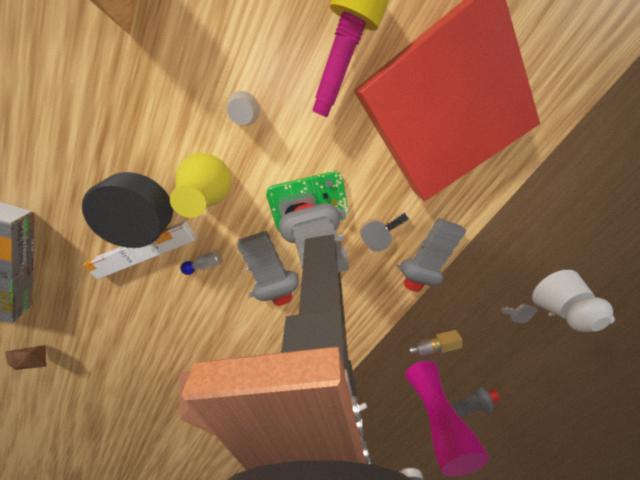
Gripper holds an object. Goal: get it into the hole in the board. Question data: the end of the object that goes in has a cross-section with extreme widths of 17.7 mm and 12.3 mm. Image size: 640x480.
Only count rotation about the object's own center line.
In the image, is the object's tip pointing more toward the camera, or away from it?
away

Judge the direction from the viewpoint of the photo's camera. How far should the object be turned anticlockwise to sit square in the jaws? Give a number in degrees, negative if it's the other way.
0
